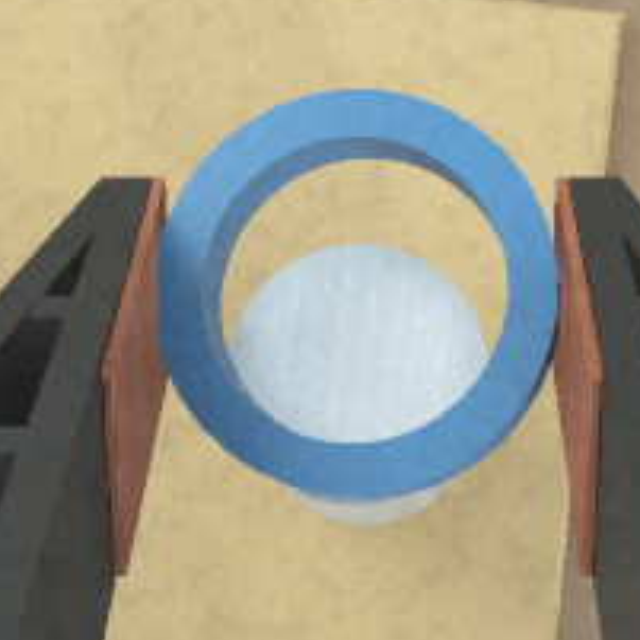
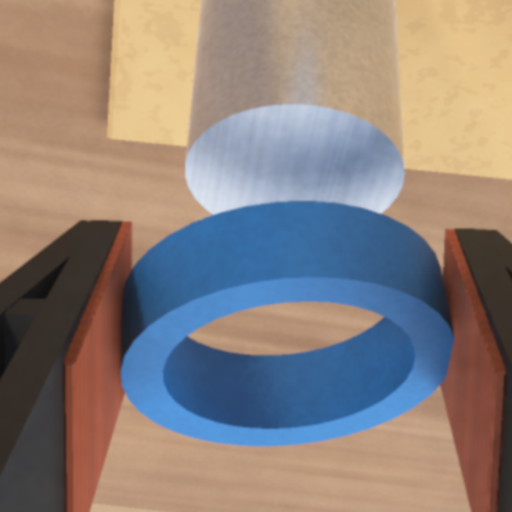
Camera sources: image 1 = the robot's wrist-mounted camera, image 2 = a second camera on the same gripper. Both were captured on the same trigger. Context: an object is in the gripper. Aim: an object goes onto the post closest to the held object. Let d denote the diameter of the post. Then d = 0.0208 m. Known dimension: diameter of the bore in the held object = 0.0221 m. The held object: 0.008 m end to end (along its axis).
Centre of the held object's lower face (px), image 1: [365, 302]
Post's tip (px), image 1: [357, 373]
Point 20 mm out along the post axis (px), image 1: [351, 340]
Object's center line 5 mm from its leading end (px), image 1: [357, 292]
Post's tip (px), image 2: [294, 175]
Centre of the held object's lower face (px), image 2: [283, 293]
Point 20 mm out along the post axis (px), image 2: [290, 367]
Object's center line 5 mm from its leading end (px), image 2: [287, 342]
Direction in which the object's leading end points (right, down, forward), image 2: [-0.09, -0.73, 0.68]
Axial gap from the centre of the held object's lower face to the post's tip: 10.4 mm
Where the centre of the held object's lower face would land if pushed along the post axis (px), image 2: [285, 200]
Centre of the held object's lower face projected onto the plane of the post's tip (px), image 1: [368, 321]
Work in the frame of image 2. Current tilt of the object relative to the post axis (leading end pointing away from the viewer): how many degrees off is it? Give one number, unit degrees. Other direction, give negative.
0.4
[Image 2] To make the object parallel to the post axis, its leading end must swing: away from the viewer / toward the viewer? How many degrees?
0.4° toward
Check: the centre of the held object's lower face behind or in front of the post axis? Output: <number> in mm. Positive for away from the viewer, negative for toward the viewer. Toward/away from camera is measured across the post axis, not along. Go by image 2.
4.1
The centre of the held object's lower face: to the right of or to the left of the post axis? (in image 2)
Left
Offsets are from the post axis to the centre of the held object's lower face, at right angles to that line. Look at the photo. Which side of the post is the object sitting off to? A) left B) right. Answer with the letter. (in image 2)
A
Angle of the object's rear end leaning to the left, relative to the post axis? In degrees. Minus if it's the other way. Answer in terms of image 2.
-5.8
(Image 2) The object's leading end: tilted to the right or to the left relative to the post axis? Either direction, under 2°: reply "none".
Left
